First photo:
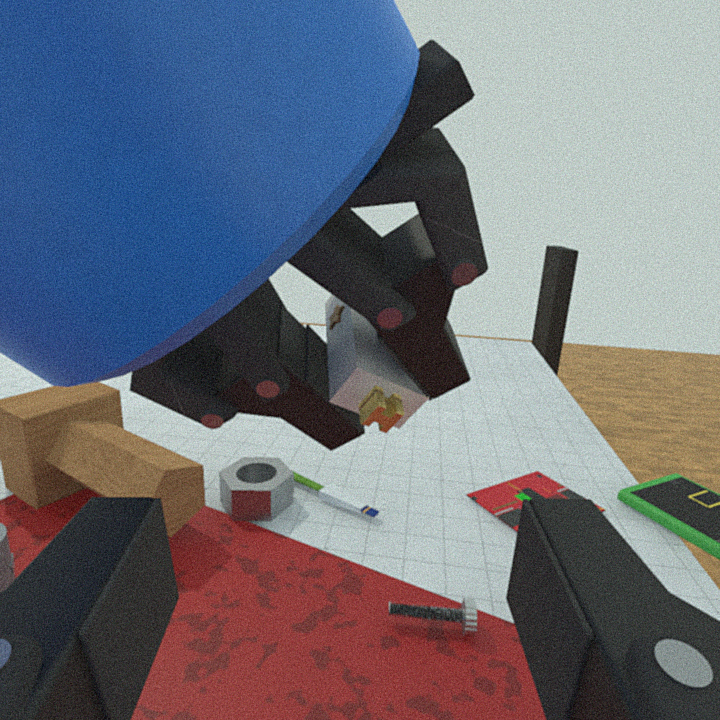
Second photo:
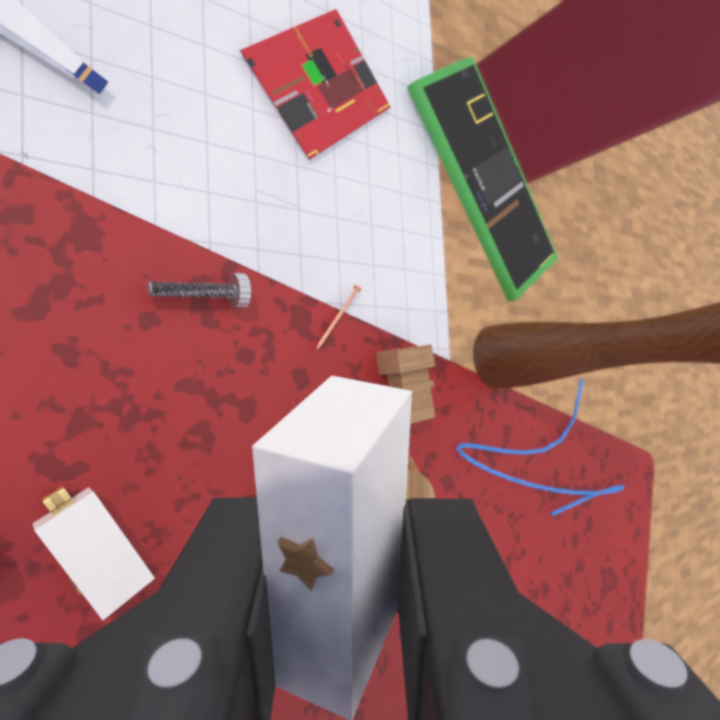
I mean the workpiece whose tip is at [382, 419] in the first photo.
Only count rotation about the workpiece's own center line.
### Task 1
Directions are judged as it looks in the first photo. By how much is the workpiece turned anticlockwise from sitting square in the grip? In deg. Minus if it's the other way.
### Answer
23
